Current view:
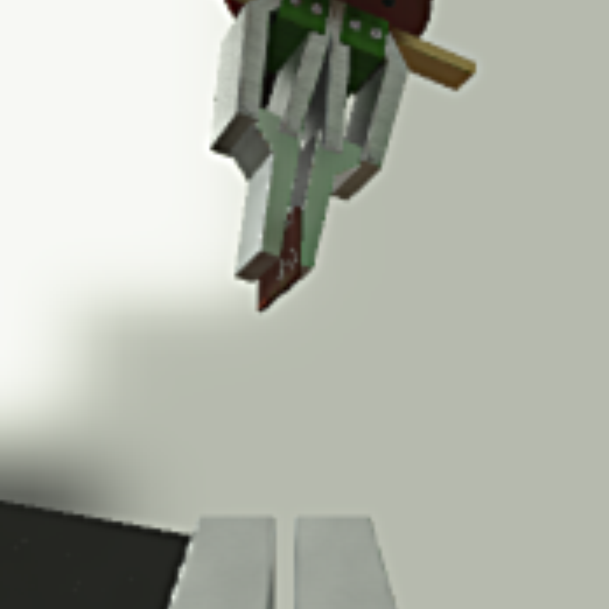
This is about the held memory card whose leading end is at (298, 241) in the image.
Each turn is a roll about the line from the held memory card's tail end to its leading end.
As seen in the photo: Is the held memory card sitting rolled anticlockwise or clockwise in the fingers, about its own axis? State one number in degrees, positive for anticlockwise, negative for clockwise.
9

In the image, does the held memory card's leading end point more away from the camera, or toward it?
toward
